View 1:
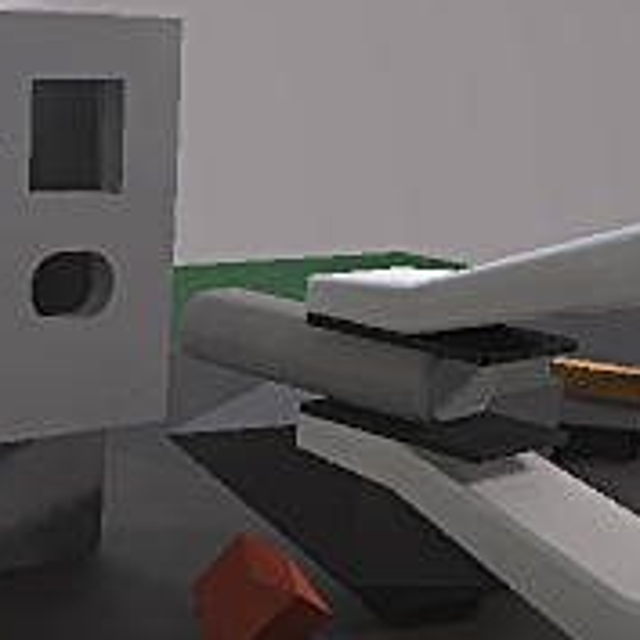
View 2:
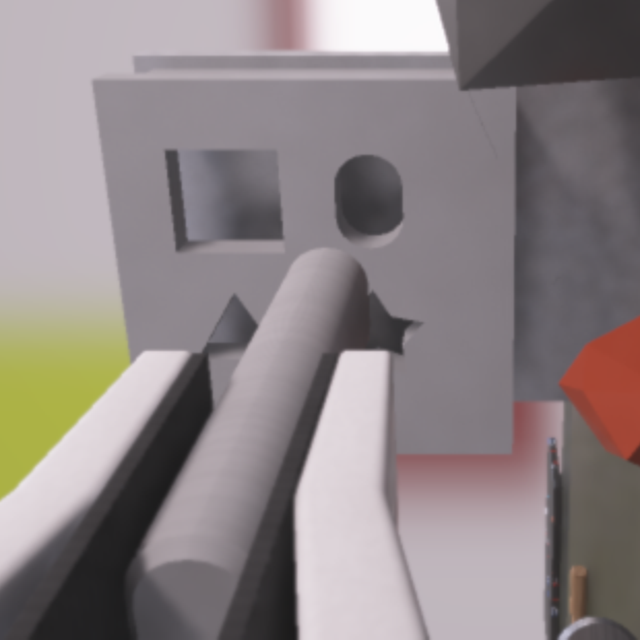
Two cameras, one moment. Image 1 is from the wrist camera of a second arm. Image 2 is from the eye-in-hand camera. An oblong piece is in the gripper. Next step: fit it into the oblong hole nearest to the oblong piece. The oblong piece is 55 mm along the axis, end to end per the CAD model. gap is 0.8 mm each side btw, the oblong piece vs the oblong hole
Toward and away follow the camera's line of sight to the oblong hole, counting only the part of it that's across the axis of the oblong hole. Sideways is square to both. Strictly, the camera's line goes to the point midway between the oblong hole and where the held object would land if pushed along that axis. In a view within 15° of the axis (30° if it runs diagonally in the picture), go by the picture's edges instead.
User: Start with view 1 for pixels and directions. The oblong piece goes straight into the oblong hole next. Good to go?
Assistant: Yes. It's lined up and straight, so slide it straight in.
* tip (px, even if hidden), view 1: (213, 322)
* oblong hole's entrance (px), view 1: (72, 286)
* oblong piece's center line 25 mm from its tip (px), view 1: (317, 348)
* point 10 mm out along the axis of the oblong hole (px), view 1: (105, 294)
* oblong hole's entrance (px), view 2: (368, 202)
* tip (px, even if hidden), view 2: (330, 300)
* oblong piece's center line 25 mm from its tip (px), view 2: (289, 405)
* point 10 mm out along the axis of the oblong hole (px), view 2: (360, 221)
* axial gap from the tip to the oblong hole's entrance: 40 mm
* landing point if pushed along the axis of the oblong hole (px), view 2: (369, 202)
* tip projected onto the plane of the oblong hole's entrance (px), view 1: (72, 287)
